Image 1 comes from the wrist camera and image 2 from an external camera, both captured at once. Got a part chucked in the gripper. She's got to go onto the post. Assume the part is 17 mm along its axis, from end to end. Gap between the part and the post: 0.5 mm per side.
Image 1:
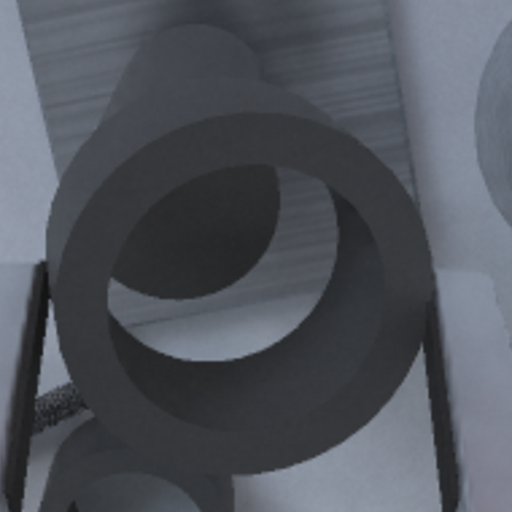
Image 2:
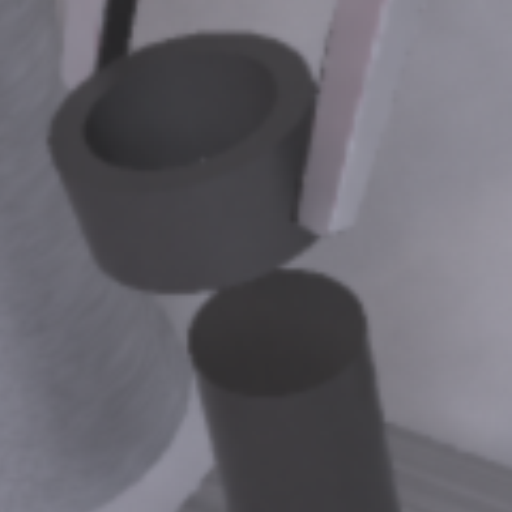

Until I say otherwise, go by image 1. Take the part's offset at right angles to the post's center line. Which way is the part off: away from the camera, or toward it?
toward
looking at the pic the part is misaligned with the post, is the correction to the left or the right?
to the left
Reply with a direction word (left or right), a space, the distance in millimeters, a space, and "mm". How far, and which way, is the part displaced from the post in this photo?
right 4.8 mm
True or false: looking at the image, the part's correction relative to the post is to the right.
False
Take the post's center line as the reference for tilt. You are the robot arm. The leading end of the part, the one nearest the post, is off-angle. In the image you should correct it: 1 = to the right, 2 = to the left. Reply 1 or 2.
1
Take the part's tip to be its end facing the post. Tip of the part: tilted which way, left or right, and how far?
10.6° to the left
